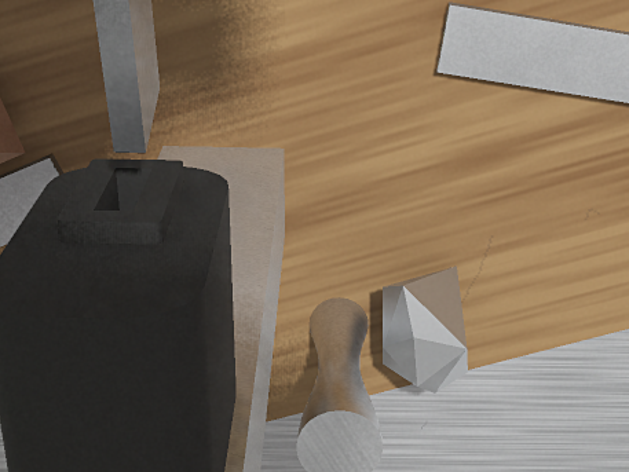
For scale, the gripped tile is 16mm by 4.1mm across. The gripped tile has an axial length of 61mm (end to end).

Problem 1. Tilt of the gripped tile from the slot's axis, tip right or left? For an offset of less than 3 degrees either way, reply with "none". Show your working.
Tip at [137, 119]
10 mm back along its center line: [129, 50]
If it were straight, that would be at [132, 42]
The difference has a component of 2.9 px left
At about 7.99 px/mm, that's 2.9 / 7.99 = 0.4 mm
Its rear end leans asin(0.4 / 10) = 2° that way, so its tip points right
=> none
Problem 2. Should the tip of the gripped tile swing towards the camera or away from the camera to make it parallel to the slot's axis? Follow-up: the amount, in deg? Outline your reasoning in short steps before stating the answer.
If it were straight, the gripped tile would be seen about 74° from end-on
It's seen about 58° from end-on
Its rear end leans 74 - 58 = 16° towards the camera, so its tip points away from the camera
=> towards, 16 degrees
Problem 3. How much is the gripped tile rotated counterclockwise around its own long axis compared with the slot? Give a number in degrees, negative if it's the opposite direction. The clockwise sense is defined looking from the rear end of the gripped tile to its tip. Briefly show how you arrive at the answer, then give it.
Across its tip, its midline runs from [122, 119] to [153, 120]
Matched to the slot, that would run from [122, 119] to [153, 120]
So it's rolled about 0°
=> 0
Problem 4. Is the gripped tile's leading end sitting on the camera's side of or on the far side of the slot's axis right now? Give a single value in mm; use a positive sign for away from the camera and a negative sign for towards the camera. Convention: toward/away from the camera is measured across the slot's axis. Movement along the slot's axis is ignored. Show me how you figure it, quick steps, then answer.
Tip at [137, 119], slot at [124, 188]
Gap along the axis ≈ 8.4 mm
Pushed straight in, it lands at [142, 180]
Its miss has a component of 6.8 px away from the camera
Scale that way ≈ 2.43 px/mm
Offset = 6.8 / 2.43 = 2.8 mm
=> 2.8
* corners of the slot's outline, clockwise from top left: [115, 167], [152, 168], [133, 210], [93, 210]
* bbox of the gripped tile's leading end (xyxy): [114, 87, 160, 154]
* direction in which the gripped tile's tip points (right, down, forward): [-0.05, 0.69, 0.72]
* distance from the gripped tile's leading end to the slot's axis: 3.8 mm
